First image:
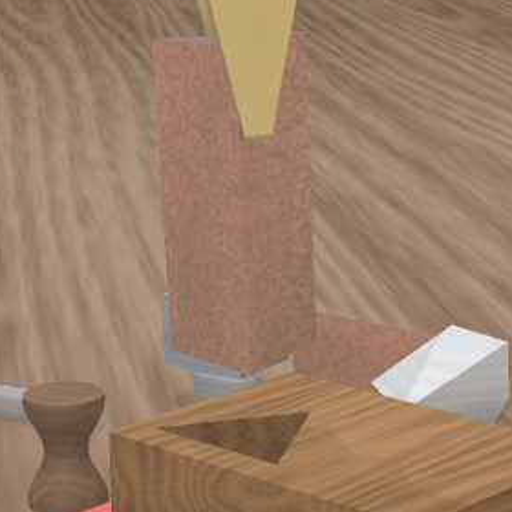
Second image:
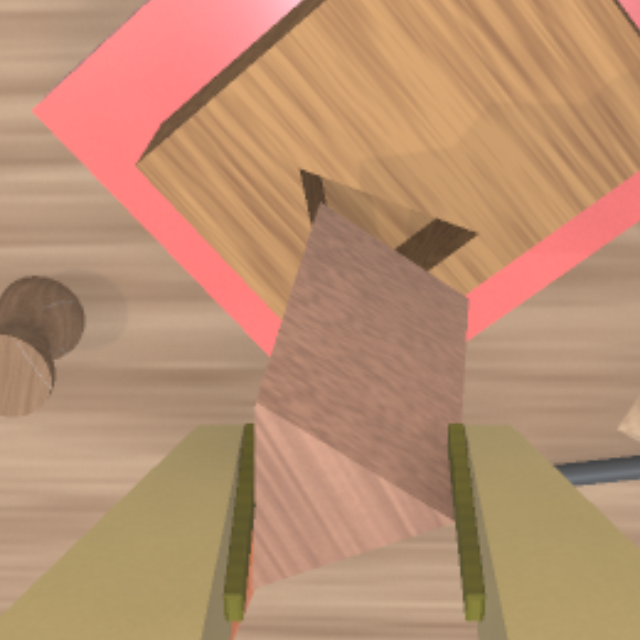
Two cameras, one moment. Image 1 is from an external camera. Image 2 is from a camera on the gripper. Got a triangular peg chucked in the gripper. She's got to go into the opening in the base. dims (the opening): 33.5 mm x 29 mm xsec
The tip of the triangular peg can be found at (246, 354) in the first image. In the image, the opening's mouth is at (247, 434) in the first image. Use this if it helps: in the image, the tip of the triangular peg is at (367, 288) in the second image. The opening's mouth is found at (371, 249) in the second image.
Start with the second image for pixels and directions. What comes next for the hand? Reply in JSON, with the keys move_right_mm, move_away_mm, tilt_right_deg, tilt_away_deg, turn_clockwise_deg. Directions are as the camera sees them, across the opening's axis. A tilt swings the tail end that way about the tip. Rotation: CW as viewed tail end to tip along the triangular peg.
{"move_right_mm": -0.1, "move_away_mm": 0.0, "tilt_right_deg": 2, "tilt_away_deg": -2, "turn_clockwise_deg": -14}
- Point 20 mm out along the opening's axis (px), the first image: (246, 337)
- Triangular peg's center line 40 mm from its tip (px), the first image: (236, 150)
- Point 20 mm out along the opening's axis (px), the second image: (365, 297)
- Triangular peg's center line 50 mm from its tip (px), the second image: (331, 459)
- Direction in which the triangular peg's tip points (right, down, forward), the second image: [0.10, -0.52, 0.85]
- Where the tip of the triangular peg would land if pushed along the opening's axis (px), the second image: (371, 249)
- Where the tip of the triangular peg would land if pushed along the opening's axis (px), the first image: (247, 434)
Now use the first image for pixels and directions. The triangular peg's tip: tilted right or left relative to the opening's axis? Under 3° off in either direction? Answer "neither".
neither
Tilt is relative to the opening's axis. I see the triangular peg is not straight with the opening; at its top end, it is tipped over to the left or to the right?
It is tipped to the left.
